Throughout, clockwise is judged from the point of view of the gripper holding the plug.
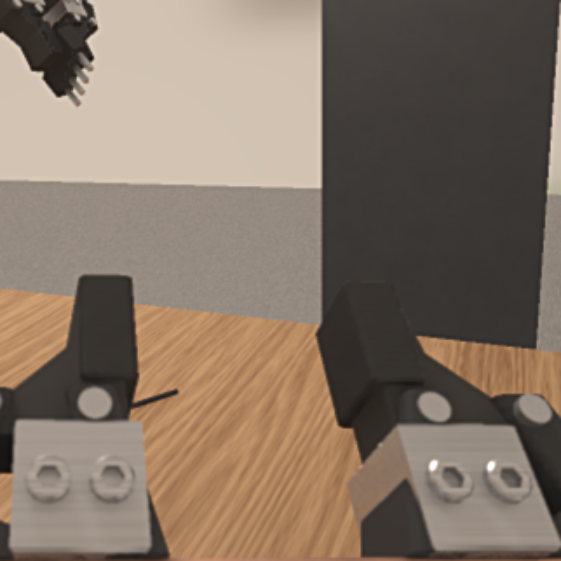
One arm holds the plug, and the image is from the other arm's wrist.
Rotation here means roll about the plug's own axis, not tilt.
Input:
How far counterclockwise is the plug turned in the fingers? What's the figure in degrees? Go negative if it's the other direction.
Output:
-26
